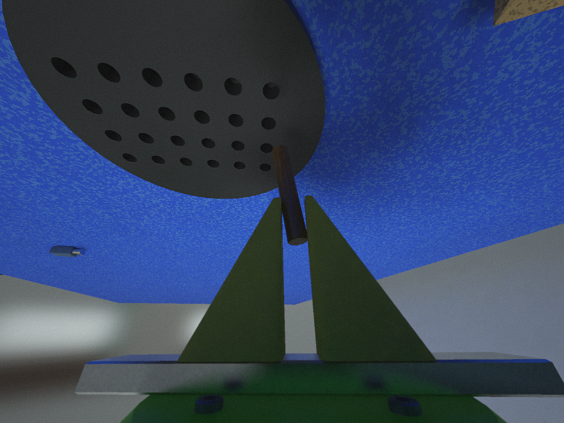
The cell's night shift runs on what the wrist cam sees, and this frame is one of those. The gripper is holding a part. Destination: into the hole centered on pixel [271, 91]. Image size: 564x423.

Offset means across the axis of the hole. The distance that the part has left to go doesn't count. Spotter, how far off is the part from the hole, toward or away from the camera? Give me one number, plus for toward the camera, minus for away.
-13 mm
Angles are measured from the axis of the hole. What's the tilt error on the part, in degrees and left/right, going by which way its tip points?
7° left
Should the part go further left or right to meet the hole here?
left
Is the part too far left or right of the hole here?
right
